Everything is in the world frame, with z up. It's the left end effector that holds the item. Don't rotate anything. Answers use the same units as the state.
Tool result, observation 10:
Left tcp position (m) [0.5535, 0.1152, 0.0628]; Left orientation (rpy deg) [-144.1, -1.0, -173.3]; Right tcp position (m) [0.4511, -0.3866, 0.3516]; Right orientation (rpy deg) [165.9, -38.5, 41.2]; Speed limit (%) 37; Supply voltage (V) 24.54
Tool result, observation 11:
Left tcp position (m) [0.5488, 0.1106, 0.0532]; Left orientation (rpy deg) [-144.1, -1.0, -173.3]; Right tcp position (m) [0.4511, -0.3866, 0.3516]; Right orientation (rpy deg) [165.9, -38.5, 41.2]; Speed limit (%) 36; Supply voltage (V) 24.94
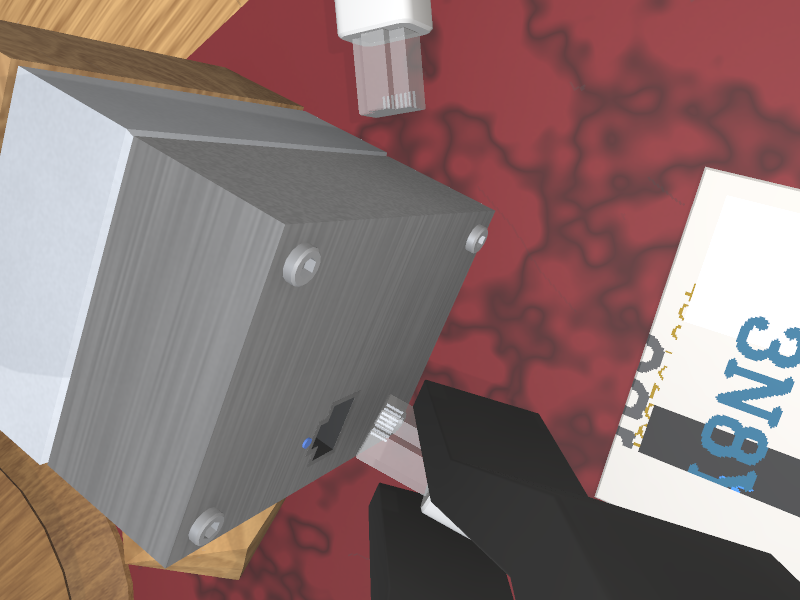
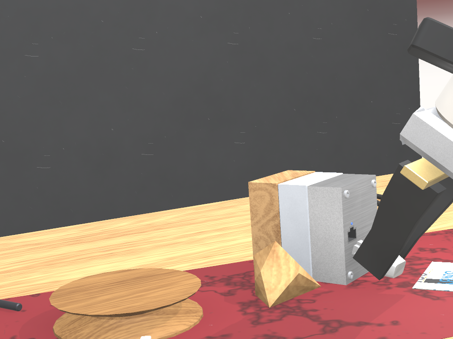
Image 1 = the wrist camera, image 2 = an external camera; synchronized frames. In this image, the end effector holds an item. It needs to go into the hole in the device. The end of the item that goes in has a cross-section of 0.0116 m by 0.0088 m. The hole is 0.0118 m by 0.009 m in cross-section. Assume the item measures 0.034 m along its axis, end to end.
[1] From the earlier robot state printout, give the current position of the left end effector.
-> [0.5488, 0.1106, 0.0532]
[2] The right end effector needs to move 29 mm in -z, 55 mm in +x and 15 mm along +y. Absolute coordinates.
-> [0.5061, -0.3716, 0.3226]
